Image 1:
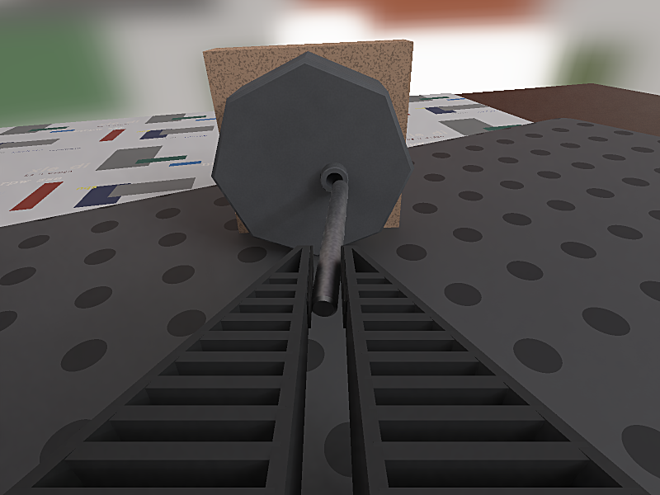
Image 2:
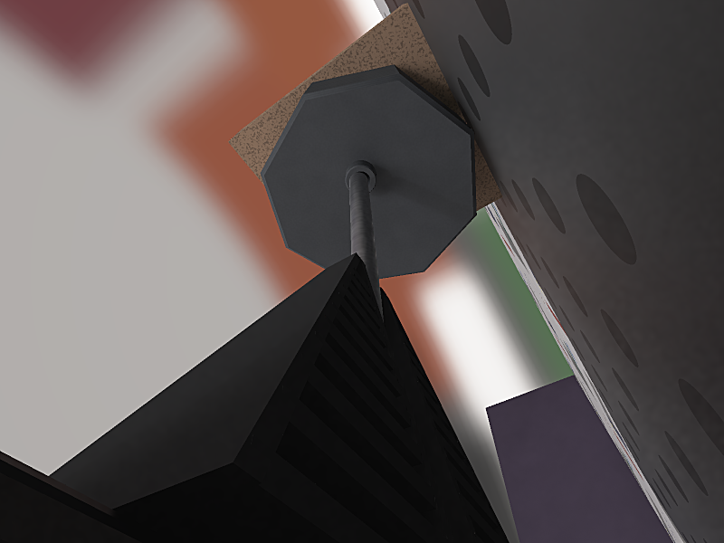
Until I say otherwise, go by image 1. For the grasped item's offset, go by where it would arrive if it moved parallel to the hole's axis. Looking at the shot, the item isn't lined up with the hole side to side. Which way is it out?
Right
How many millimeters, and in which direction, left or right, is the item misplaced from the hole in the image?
2 mm, right
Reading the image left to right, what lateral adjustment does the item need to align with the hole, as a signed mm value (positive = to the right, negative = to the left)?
-2 mm
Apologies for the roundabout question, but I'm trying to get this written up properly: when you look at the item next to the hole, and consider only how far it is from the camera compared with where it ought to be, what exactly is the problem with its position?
It's too far from the camera
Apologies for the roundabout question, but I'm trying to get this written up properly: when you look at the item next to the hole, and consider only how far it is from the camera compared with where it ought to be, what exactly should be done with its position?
Move it closer to the camera
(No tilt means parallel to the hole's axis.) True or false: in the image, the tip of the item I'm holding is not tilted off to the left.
True
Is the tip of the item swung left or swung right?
It's swung right.
